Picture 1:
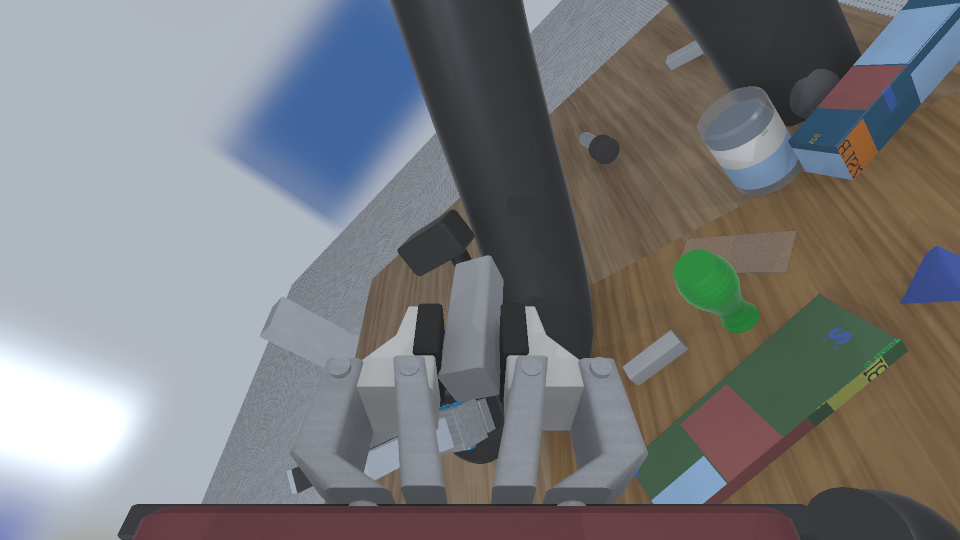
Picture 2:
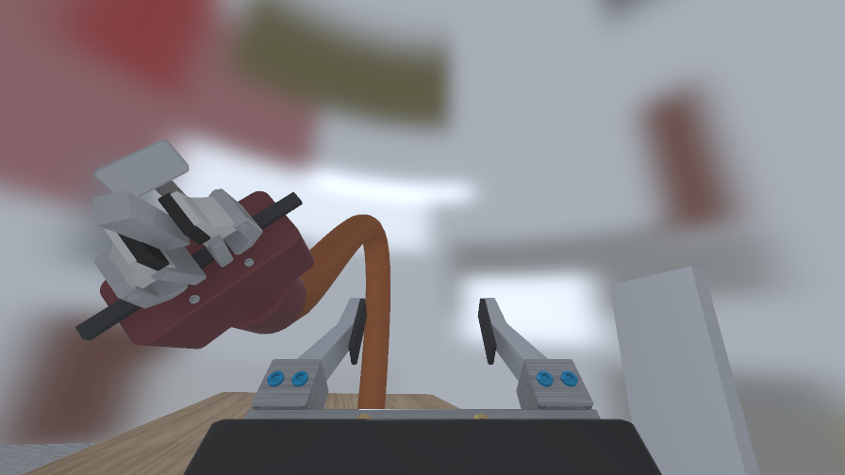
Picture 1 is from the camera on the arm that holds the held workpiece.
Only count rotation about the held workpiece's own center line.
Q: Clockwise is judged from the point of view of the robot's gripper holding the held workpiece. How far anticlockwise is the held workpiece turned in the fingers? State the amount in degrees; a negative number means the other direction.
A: +22

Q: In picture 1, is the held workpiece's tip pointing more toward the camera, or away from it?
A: away
